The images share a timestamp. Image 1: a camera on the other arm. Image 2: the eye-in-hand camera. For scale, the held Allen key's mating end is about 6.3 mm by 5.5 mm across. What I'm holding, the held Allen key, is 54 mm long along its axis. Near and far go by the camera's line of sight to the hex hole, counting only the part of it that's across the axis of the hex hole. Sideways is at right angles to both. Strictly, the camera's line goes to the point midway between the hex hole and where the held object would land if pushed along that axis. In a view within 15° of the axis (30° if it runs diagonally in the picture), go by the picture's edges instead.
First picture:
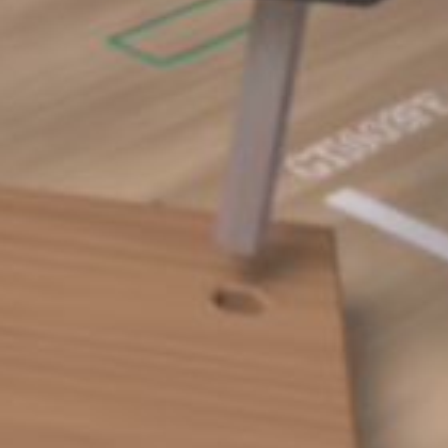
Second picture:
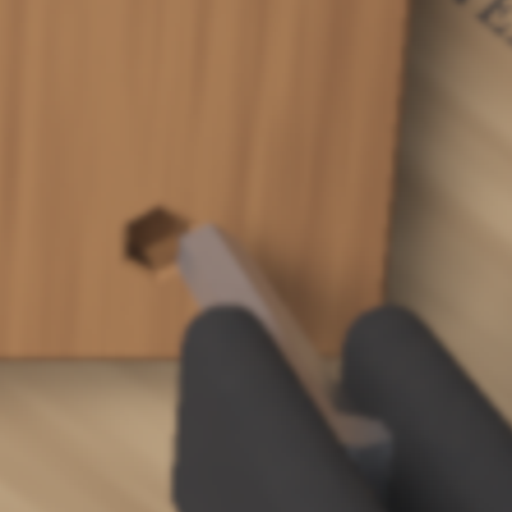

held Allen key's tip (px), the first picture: [239, 244]
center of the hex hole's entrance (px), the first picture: [240, 299]
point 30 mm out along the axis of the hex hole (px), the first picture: [286, 81]
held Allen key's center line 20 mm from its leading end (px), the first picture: [264, 100]
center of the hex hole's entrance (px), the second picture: [159, 243]
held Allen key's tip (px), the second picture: [206, 252]
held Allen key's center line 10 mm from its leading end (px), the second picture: [228, 286]
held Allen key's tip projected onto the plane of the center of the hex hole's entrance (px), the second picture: [194, 232]
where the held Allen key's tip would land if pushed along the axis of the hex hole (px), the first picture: [230, 284]

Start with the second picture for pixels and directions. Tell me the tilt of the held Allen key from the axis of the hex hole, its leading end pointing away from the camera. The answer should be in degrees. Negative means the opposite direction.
2

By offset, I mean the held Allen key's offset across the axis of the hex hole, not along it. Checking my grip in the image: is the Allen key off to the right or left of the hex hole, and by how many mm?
Right, 3.4 mm

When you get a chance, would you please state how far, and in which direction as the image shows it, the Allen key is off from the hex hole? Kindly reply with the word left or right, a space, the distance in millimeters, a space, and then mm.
right 3.4 mm

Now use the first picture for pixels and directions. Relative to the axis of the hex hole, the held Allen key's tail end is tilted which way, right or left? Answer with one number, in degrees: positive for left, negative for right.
2
